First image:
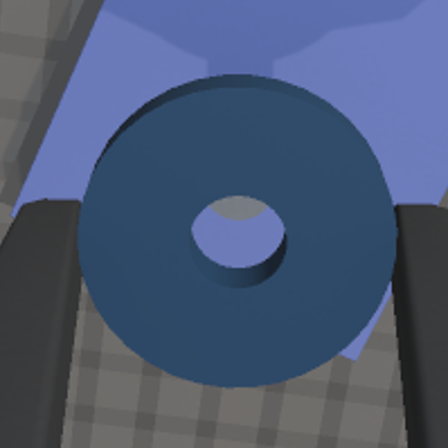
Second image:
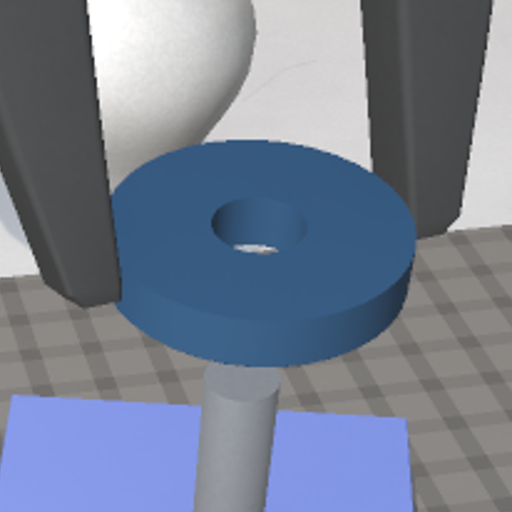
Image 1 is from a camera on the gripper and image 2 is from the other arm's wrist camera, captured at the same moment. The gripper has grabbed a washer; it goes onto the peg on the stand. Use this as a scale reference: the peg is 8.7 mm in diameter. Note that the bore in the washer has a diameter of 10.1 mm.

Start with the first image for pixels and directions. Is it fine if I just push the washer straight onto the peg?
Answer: Yes. It's lined up and straight, so slide it straight on.
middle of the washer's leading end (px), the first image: [238, 223]
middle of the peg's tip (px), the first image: [239, 185]
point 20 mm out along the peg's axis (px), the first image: [238, 242]
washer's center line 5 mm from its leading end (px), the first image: [238, 239]
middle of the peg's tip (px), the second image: [242, 376]
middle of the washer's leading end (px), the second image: [254, 272]
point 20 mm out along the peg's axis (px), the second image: [257, 227]
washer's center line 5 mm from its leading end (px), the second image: [258, 233]
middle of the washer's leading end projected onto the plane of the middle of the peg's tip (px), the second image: [243, 377]
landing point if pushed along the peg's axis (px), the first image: [238, 183]
